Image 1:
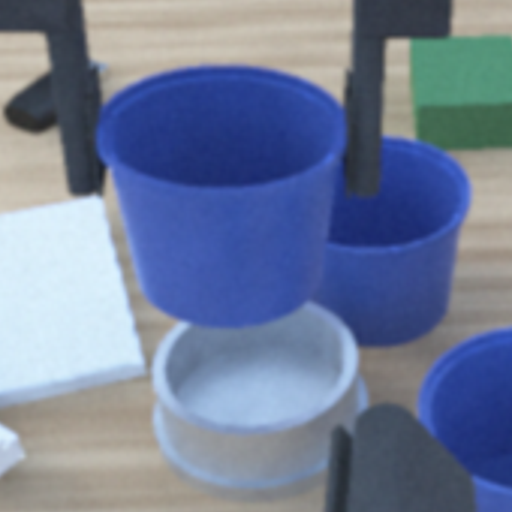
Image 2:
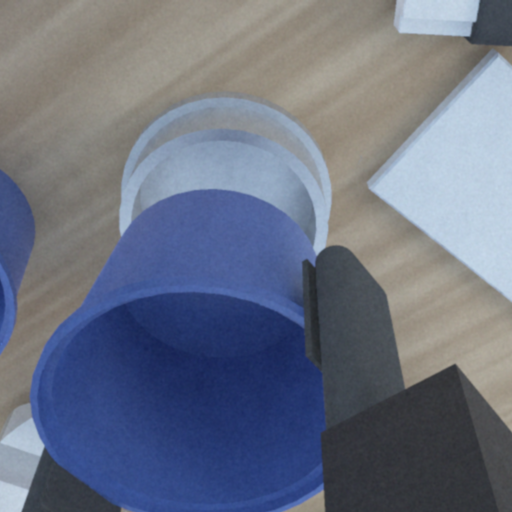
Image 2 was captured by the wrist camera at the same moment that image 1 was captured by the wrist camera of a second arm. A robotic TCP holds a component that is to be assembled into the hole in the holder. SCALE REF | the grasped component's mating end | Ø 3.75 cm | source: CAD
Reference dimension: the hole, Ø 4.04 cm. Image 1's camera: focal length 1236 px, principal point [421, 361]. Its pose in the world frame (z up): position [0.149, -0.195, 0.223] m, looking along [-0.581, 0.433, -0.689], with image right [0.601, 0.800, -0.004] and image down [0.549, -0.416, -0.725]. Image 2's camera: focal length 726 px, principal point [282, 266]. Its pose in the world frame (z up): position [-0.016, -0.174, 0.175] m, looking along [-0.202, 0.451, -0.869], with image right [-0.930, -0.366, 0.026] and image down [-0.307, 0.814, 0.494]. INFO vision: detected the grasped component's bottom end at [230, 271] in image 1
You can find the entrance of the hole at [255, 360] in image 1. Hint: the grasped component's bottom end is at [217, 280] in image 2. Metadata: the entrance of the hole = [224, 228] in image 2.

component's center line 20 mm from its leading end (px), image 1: [226, 188]
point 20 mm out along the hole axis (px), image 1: [246, 292]
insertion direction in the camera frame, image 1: [0.00, 0.72, 0.69]
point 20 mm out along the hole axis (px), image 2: [219, 275]
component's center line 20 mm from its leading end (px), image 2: [207, 352]
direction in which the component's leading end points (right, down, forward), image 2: [0.00, -0.56, 0.83]
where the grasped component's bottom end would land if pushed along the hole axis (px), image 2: [224, 213]
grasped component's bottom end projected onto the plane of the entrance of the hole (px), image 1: [244, 370]
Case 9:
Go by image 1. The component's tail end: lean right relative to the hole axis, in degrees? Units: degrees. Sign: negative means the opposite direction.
+4
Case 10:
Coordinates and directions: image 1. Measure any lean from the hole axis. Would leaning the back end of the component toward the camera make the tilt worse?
No
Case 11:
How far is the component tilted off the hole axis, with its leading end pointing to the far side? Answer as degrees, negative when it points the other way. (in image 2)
-5
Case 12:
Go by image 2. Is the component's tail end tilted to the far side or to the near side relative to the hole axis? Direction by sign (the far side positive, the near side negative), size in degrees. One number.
+5
